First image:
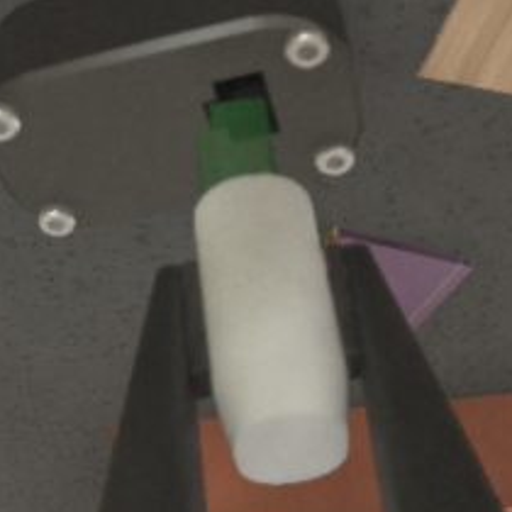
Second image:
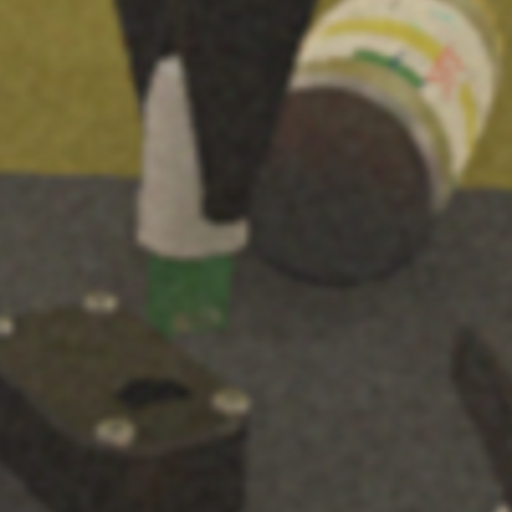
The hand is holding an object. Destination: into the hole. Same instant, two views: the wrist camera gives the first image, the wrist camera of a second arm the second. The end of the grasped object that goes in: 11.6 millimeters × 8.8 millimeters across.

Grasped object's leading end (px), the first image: (240, 133)
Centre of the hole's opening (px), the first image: (246, 107)
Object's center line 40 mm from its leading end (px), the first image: (285, 411)
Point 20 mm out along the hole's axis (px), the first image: (258, 218)
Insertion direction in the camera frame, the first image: [-0.15, -0.77, 0.62]
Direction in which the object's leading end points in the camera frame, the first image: [-0.18, -0.76, 0.63]
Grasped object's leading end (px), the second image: (186, 324)
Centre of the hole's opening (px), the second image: (151, 393)
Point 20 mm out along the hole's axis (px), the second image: (155, 282)
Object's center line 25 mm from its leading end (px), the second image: (196, 183)
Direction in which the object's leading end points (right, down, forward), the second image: [-0.03, 0.95, 0.32]
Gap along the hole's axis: 11.1 mm
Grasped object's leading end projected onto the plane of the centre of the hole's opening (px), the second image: (184, 385)
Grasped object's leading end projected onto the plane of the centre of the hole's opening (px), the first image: (234, 74)

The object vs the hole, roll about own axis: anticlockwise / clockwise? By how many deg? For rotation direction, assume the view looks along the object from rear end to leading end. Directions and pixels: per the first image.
Clockwise, 8.5°

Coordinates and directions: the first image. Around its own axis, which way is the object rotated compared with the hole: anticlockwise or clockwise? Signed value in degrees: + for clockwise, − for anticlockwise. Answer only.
8.5

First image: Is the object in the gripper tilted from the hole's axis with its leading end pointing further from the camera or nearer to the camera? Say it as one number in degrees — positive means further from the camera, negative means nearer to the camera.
1.0

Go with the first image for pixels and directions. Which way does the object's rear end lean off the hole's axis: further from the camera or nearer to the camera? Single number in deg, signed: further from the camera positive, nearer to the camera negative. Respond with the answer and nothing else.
-1.0

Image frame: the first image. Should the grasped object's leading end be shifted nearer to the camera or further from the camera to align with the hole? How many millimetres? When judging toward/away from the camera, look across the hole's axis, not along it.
Further, 6.3 mm

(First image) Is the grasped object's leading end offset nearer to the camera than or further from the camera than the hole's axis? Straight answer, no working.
Nearer

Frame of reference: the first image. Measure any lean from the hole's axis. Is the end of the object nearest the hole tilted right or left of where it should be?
left

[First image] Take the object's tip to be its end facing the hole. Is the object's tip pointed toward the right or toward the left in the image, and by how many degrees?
Toward the left, 2.1°
